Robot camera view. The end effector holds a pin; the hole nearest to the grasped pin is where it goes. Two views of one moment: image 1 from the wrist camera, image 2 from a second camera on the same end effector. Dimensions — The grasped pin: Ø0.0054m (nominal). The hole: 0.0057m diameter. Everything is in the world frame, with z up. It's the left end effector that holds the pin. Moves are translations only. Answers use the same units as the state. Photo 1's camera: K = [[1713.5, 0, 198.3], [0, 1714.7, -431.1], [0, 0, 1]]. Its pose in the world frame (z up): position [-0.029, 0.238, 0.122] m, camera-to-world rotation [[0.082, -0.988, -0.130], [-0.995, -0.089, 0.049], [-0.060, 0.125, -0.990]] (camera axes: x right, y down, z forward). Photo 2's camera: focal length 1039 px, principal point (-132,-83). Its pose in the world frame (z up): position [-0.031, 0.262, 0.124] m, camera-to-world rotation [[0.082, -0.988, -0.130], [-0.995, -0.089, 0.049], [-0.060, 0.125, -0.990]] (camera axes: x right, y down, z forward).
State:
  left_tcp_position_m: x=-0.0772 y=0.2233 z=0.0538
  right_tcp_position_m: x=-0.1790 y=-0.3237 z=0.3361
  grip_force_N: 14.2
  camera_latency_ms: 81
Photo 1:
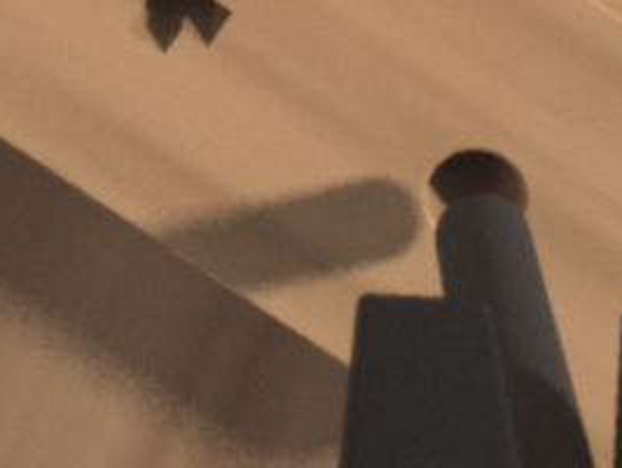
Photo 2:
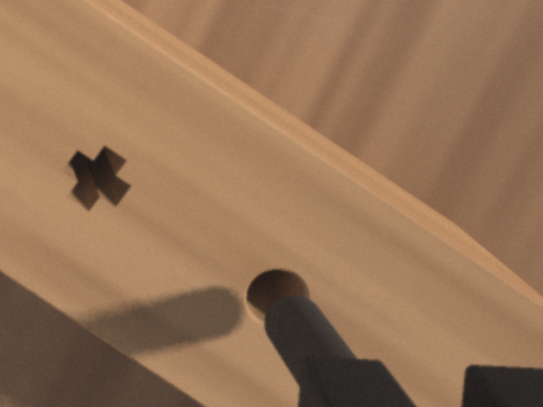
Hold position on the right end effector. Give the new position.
x=-0.1790 y=-0.3237 z=0.3361
